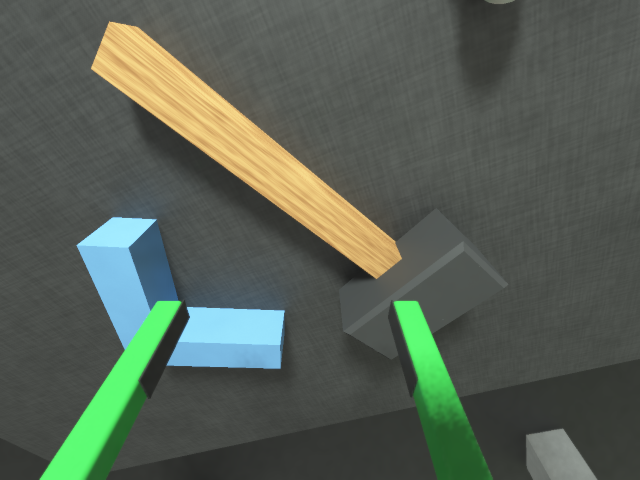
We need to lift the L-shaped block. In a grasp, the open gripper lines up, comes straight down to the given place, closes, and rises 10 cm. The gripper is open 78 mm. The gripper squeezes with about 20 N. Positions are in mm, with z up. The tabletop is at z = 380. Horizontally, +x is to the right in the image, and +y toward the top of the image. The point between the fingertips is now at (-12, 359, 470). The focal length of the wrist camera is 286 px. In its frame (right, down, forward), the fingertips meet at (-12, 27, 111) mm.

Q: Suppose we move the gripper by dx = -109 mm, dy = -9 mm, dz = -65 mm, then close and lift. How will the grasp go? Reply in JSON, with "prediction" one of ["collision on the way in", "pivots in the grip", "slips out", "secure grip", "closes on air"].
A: {"prediction": "secure grip"}
